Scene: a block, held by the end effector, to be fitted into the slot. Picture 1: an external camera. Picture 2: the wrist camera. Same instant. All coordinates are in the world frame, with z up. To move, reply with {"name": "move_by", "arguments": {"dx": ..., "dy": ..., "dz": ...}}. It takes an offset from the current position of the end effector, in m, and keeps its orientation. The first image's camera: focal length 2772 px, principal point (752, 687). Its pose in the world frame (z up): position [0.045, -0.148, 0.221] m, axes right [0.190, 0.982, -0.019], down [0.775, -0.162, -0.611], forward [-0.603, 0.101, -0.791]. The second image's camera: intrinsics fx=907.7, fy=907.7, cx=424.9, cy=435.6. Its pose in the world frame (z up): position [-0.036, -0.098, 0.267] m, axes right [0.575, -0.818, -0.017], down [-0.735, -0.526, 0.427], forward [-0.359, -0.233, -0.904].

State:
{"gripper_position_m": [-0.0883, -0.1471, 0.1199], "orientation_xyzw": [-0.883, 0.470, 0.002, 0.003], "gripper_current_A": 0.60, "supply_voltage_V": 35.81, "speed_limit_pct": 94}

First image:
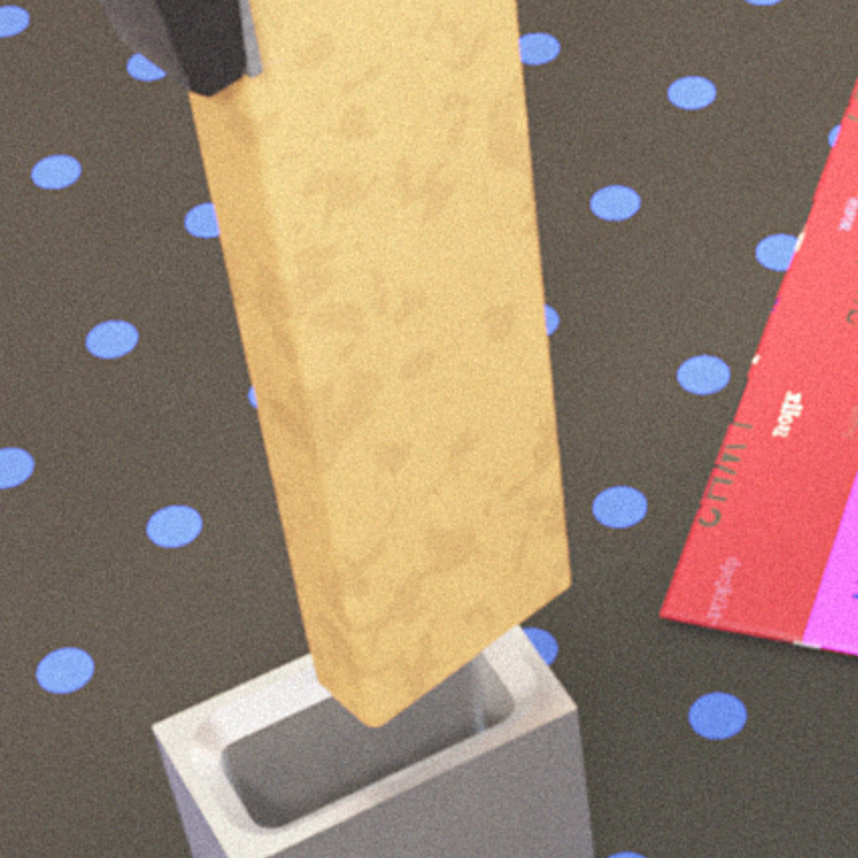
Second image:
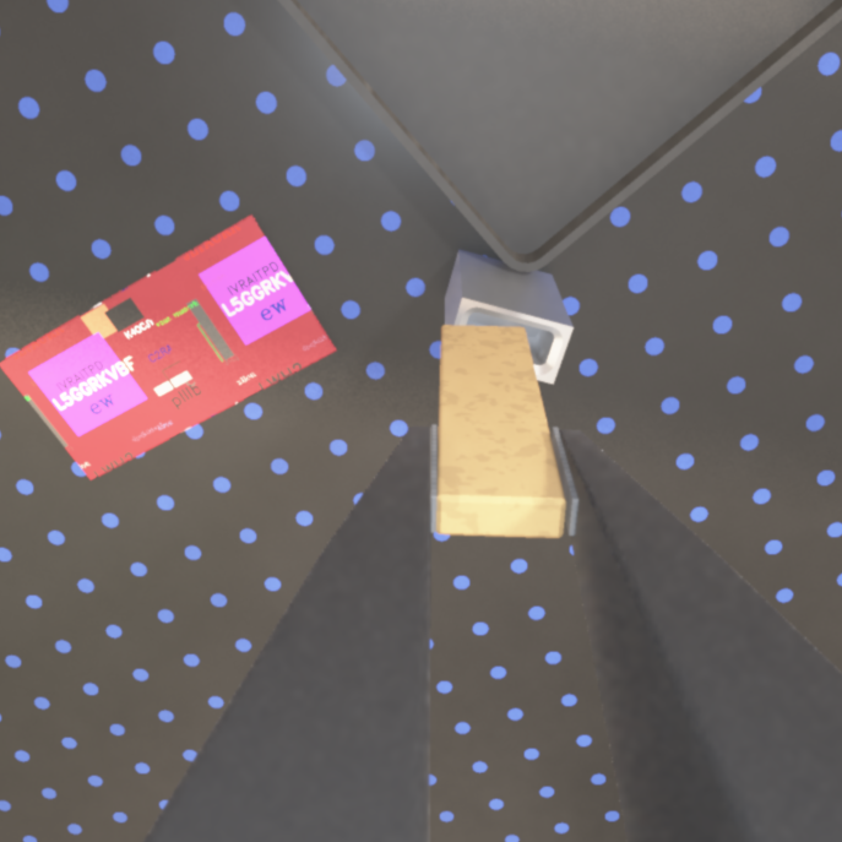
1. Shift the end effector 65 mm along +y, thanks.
{"name": "move_by", "arguments": {"dx": 0.0000, "dy": 0.0650, "dz": 0.0000}}
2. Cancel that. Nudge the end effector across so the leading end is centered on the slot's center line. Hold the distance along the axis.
{"name": "move_by", "arguments": {"dx": 0.0016, "dy": -0.0073, "dz": 0.0000}}
